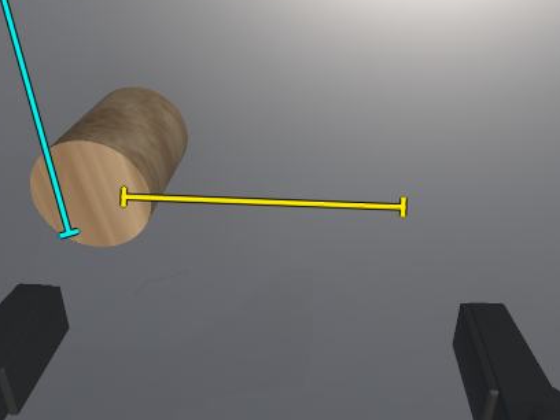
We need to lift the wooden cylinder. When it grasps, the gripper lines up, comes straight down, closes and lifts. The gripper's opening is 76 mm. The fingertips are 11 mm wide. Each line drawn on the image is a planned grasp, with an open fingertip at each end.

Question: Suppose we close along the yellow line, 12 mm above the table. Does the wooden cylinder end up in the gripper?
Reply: No.
